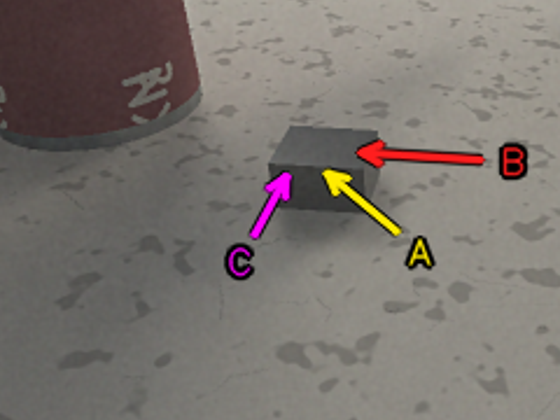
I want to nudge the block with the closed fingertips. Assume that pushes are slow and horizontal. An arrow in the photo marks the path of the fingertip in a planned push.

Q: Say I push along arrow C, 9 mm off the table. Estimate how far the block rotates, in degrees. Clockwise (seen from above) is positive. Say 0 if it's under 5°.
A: 19
